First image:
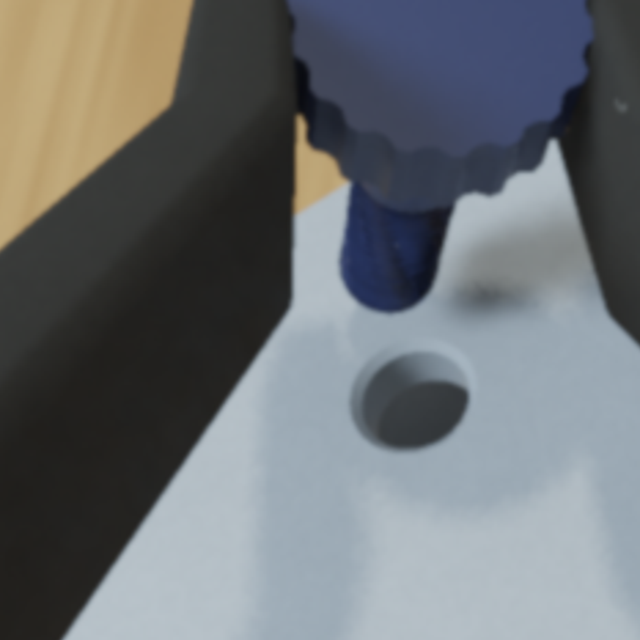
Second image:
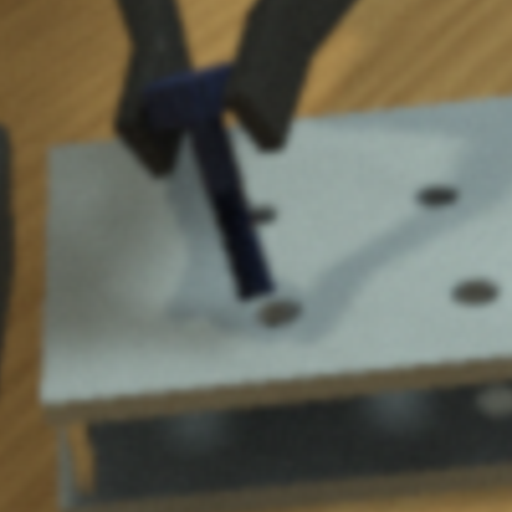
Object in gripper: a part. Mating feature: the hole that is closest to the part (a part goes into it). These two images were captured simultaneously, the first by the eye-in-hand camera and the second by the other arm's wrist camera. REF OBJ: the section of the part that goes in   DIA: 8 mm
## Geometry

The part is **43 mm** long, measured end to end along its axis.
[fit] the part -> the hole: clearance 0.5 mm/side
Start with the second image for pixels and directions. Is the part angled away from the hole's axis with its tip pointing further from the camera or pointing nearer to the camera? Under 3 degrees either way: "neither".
Nearer
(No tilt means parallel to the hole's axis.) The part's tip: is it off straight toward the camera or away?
Toward, by 21°.
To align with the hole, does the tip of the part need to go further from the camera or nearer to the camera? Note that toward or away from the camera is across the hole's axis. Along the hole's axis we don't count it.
Further
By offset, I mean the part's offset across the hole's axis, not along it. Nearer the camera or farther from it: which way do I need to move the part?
Farther from it.
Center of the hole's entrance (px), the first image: (412, 394)
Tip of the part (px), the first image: (387, 269)
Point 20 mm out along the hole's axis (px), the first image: (341, 258)
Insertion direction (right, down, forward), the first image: [0.35, 0.62, 0.70]
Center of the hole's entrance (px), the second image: (274, 311)
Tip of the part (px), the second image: (257, 295)
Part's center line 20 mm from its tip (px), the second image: (226, 194)
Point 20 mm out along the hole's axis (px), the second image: (268, 222)
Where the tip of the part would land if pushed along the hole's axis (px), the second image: (259, 330)
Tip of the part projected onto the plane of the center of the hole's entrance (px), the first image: (413, 322)
